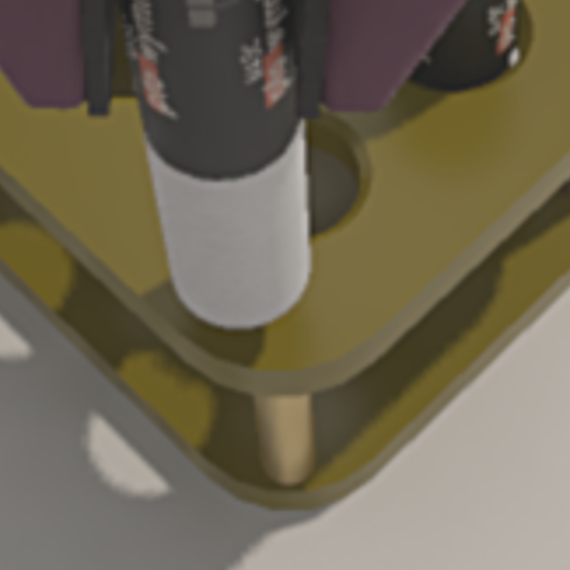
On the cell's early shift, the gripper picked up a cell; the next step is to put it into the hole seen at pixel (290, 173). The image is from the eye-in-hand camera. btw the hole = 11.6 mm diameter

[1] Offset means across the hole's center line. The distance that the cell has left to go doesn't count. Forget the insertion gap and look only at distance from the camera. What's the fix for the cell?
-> Move it away from the camera.
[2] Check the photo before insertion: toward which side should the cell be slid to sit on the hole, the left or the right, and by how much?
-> The right, 5 mm
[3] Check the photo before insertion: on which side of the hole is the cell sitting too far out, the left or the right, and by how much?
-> The left, 5 mm
